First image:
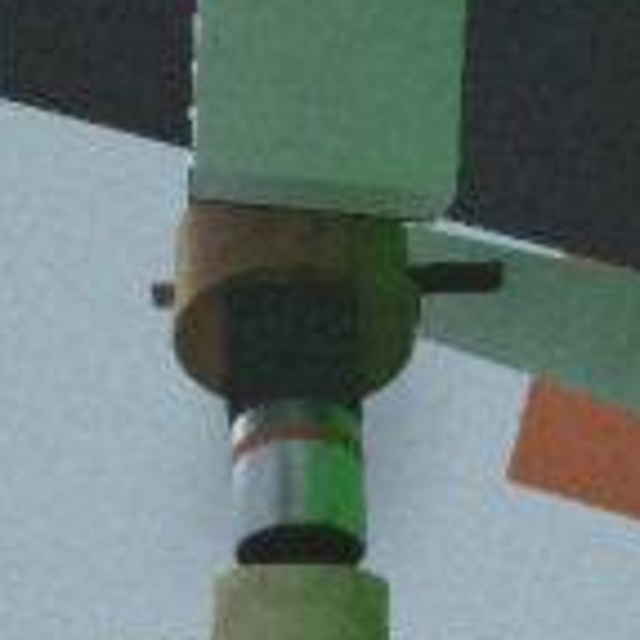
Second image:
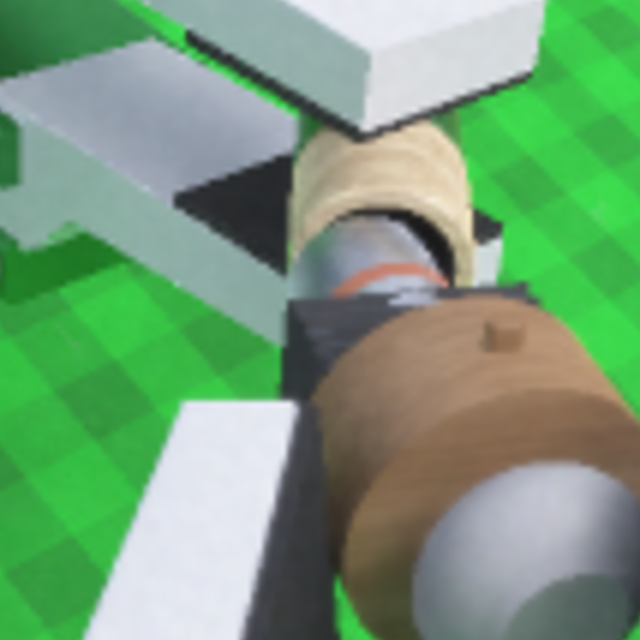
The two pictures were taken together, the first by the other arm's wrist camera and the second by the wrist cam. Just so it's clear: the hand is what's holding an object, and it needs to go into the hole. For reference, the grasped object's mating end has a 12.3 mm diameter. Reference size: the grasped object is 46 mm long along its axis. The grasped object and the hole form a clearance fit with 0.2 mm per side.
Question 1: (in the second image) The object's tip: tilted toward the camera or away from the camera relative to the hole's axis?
Away
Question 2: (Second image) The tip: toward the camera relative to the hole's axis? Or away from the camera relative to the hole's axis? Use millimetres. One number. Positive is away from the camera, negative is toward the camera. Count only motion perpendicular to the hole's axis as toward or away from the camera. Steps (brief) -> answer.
The second image: tip at [355, 277], hole at [382, 268]
The first image: tip at [300, 554], hole at [301, 579]
Let g be the gap along the axis, d the offset away from the second image's camera, and s the offset to the right in the second image
s ≈ -2.3 mm
In the second image it looks 0.7 mm out along the axis: 0.54 g + 0.84 d + 0.01 s = 0.7
In the first image it looks 2.3 mm out along the axis: 0.98 g - 0.01 d - 0.18 s = 2.3
Solving: g = 1.9 mm, d = -0.4 mm
=> -0.4
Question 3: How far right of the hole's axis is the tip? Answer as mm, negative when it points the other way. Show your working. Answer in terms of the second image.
Tip at [355, 277], hole at [382, 268]
Gap along the axis ≈ 1.9 mm
Pushed straight in, it lands at [355, 265]
Its miss has a component of 27.0 px left
Scale that way ≈ 11.87 px/mm
Offset = 27.0 / 11.87 = 2.3 mm
=> -2.3
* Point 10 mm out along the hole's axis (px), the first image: [303, 473]
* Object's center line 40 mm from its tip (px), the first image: [291, 215]
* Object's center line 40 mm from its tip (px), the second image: [533, 573]
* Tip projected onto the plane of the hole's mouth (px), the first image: [299, 574]
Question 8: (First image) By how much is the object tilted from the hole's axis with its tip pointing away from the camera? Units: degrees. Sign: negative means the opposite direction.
-17
